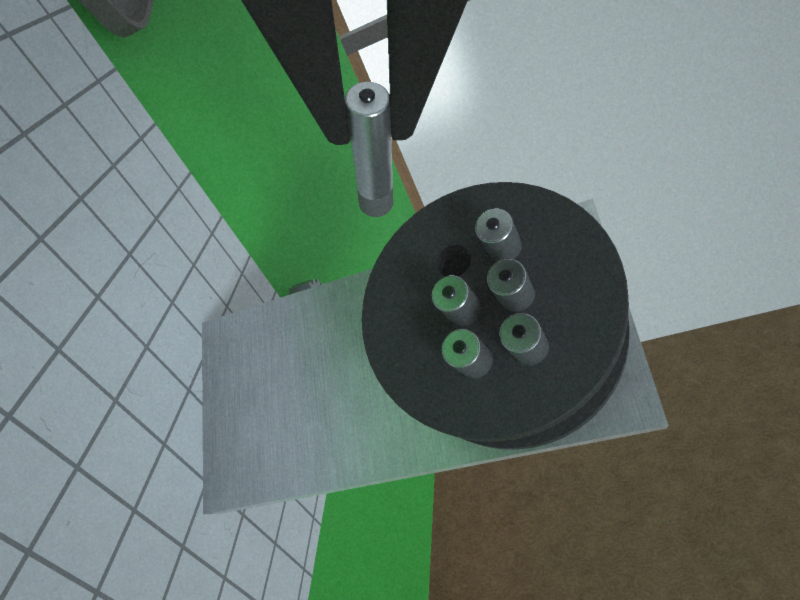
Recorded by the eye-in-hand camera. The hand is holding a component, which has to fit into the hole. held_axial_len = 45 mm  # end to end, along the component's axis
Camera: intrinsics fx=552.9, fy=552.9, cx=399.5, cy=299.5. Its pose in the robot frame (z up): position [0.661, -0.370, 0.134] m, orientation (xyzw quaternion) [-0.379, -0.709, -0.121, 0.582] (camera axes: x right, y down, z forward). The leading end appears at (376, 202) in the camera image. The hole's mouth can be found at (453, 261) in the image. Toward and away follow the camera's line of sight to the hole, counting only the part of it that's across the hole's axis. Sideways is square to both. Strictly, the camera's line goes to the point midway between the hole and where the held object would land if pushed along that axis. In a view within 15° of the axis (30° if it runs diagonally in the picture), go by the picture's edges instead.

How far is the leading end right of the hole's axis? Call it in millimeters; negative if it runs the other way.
-6.9
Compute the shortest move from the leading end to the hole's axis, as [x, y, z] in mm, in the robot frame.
[16.6, 8.2, 16.4]
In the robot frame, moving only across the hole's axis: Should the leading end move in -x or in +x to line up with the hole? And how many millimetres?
16.6 mm +x
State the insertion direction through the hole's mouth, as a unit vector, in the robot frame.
[-0.44, 0.90, 0.00]
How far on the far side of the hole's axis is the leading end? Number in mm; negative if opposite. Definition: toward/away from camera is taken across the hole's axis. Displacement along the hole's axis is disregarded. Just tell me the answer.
23.7
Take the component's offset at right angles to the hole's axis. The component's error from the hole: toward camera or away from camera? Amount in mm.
Away from camera, 23.7 mm.
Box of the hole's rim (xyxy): [436, 244, 470, 277]
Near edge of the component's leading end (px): (384, 214)
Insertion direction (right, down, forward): [0.37, 0.31, 0.87]
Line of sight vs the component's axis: 33°
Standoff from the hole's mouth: 16.4 mm
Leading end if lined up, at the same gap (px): (437, 239)
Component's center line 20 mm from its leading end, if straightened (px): (346, 168)
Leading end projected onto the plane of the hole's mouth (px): (396, 226)
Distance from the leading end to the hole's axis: 24.7 mm
